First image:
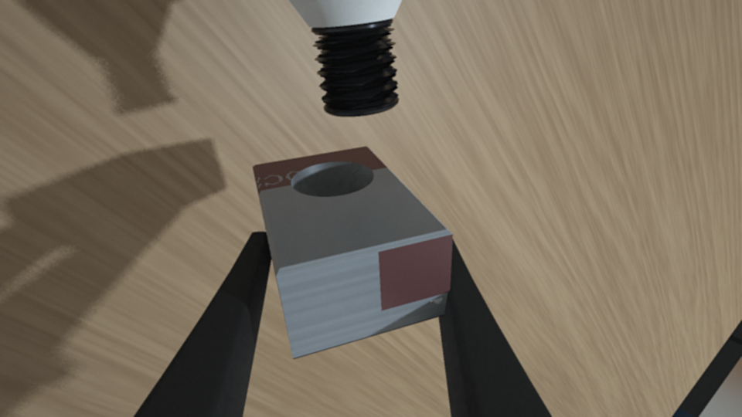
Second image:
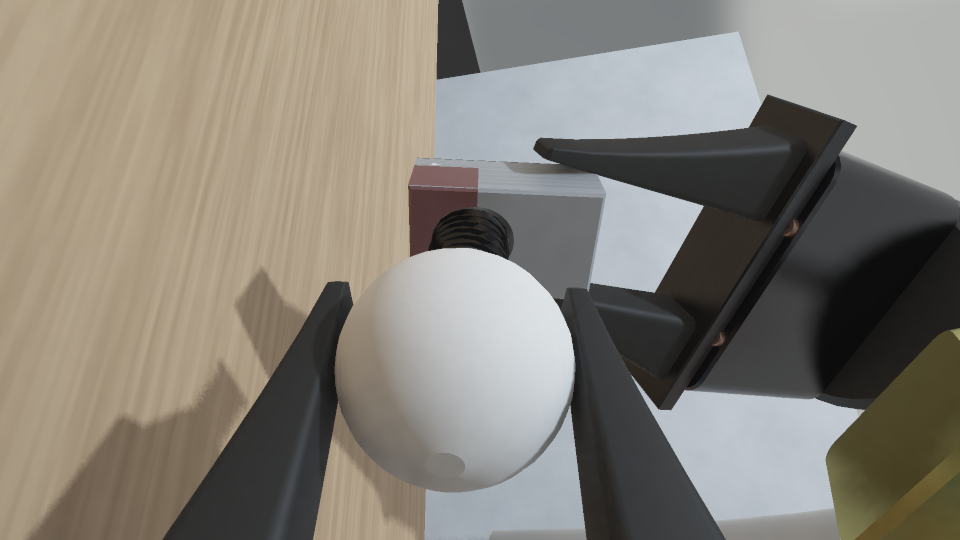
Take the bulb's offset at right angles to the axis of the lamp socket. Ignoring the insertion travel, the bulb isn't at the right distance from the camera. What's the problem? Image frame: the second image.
It's too close to the camera.

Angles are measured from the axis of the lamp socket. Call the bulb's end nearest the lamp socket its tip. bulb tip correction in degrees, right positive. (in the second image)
-1.7

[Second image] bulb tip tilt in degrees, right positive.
1.7

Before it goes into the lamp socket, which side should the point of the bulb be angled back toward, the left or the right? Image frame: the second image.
It should be angled back toward the left.

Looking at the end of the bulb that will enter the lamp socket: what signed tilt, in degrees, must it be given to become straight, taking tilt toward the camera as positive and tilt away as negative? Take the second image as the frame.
-2.5°

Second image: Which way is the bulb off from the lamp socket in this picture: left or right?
left

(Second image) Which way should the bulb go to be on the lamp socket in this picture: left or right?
right
